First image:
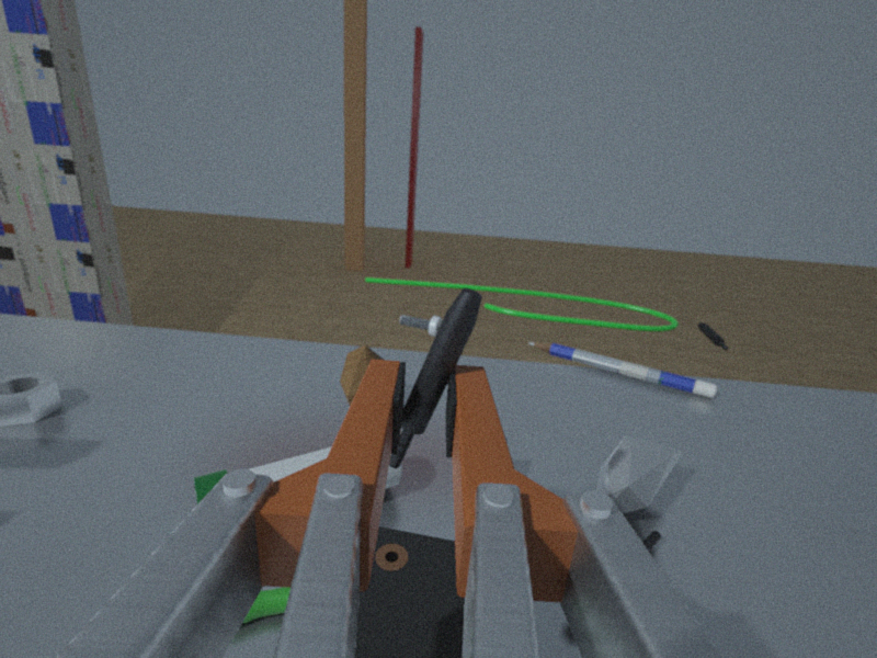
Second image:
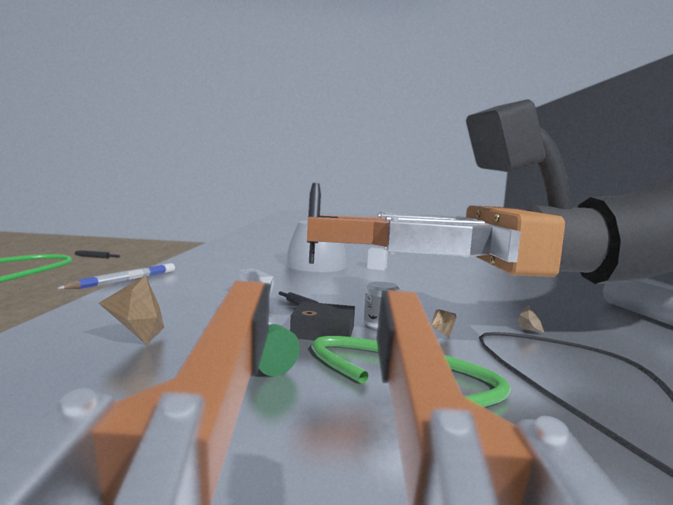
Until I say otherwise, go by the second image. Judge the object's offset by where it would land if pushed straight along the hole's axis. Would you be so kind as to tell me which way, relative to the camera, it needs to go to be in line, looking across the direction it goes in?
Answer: Away from the camera
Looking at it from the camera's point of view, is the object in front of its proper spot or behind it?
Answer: front
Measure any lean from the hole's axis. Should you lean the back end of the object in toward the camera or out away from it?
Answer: toward
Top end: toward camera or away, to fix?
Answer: toward
